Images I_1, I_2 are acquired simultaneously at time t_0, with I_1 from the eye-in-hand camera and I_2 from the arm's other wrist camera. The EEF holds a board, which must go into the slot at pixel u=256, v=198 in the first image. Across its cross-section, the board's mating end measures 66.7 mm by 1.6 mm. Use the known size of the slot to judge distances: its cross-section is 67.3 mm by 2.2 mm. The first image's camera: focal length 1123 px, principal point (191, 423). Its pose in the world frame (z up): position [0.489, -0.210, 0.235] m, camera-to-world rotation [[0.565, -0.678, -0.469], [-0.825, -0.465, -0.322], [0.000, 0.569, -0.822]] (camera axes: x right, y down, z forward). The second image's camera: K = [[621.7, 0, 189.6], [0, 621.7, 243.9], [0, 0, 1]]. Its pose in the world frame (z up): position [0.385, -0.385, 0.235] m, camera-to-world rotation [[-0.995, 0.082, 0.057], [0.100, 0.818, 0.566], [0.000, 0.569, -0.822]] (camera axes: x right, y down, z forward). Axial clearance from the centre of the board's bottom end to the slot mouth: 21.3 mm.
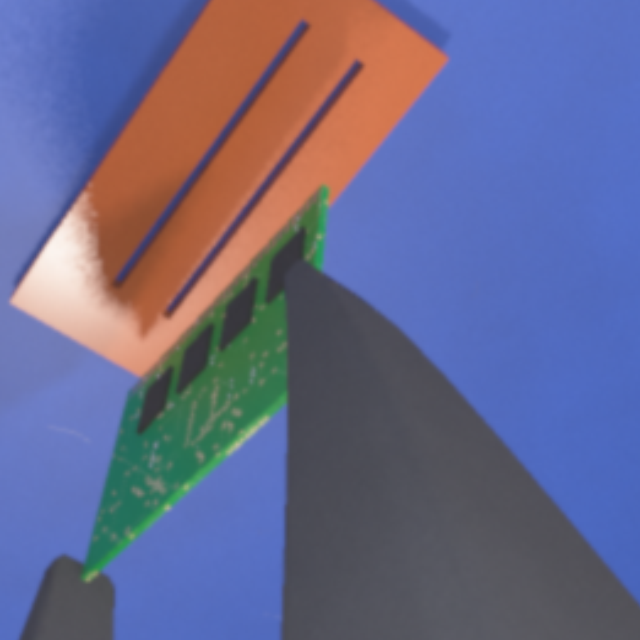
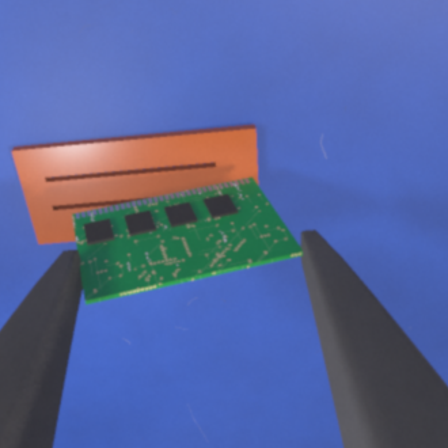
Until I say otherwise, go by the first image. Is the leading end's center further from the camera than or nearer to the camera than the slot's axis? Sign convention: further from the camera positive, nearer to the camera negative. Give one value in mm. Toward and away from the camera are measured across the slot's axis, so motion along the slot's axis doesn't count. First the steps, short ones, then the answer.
The first image: leading end at (219, 299), slot at (256, 198)
The second image: leading end at (164, 196), slot at (130, 172)
Let g be the gap along the axis, d the offset away from the first image's camera, and s the offset to the right in the first image
s ≈ -9.0 mm
In the first image it looks 18.1 mm out along the axis: 0.4 g + 0.92 d + 0.04 s = 18.1
In the second image it looks 6.4 mm out along the axis: 0.48 g - 0.74 d - 0.48 s = 6.4
Solving: g = 21.1 mm, d = 10.9 mm
=> 10.9
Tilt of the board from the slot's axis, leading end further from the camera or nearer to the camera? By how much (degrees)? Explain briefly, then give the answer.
Leading end at (219, 299)
50 mm back along its center line: (182, 491)
If it were straight, that would be at (225, 450)
The difference has a component of 42.8 px further from the camera
At about 4.97 px/mm, that's 42.8 / 4.97 = 8.6 mm
Its rear end leans asin(8.6 / 50) = 10° that way, so its leading end points nearer to the camera
=> 10° nearer
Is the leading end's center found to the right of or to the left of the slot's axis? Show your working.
Leading end at (219, 299), slot at (256, 198)
Gap along the axis ≈ 21.3 mm
Pushed straight in, it lands at (217, 250)
Its miss has a component of 43.2 px to the left
Scale that way ≈ 4.82 px/mm
Offset = 43.2 / 4.82 = 9.0 mm
=> Left
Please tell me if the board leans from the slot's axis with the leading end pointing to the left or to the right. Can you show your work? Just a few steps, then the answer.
Leading end at (219, 299)
50 mm back along its center line: (182, 491)
If it were straight, that would be at (225, 450)
The difference has a component of 47.6 px to the left
At about 6.19 px/mm, that's 47.6 / 6.19 = 7.7 mm
Its rear end leans asin(7.7 / 50) = 9° that way, so its leading end points to the right
=> Right
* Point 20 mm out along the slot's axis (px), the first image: (261, 241)
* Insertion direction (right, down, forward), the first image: [0.00, -0.57, 0.82]
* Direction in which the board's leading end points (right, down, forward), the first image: [0.14, -0.71, 0.69]
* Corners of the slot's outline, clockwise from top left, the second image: (46, 177), (214, 162), (214, 167), (47, 182)
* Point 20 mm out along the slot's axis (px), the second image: (125, 198)
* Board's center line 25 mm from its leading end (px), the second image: (178, 233)
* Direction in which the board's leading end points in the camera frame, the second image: [-0.23, -0.54, 0.81]
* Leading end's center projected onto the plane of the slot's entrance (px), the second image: (165, 168)
